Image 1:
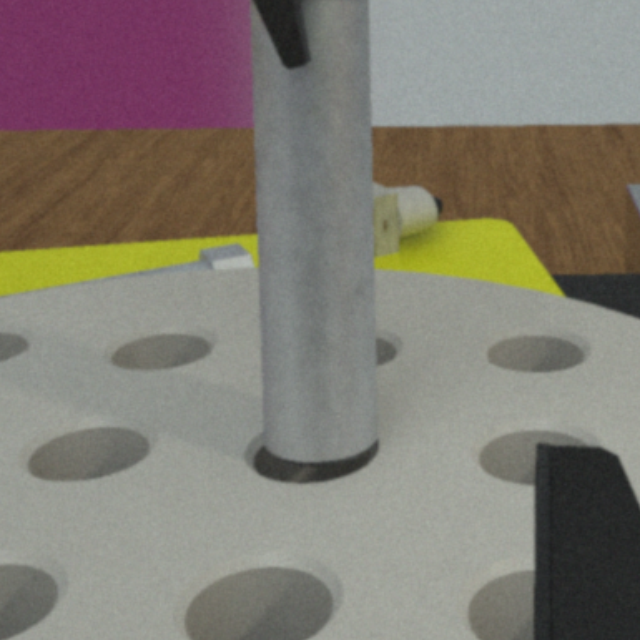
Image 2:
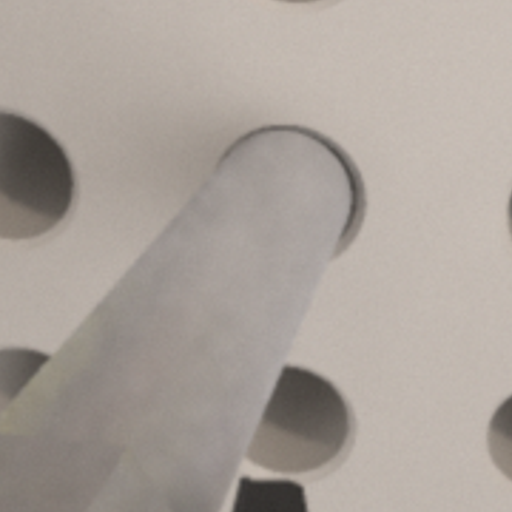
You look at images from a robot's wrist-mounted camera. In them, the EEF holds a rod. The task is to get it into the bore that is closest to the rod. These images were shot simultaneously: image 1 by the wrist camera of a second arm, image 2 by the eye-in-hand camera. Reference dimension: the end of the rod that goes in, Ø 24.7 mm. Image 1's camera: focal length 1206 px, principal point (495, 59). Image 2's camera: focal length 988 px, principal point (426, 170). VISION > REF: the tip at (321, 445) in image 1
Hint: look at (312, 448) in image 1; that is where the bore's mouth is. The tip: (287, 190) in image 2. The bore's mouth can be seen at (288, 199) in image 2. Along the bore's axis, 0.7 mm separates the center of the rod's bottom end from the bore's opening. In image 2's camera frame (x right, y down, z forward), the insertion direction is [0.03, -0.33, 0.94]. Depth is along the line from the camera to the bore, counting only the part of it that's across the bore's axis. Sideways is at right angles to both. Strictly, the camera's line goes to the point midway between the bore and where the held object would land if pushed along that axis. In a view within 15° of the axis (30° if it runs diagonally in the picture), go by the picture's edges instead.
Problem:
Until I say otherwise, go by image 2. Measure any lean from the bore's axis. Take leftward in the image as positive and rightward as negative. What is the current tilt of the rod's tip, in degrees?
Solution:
-3°
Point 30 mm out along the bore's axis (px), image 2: (257, 266)

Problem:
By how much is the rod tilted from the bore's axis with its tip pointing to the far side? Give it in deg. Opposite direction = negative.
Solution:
-1
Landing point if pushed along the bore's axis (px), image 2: (287, 189)
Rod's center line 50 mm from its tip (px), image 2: (207, 316)
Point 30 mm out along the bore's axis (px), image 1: (308, 319)
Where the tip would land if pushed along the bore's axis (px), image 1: (321, 448)
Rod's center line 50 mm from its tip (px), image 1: (315, 222)
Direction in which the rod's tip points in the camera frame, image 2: [0.09, -0.33, 0.94]

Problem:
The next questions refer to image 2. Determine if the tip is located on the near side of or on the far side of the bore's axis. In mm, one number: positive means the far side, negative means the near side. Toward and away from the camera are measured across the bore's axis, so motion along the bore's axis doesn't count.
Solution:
-2

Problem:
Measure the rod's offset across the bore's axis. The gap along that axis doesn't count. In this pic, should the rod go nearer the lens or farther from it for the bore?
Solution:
Farther
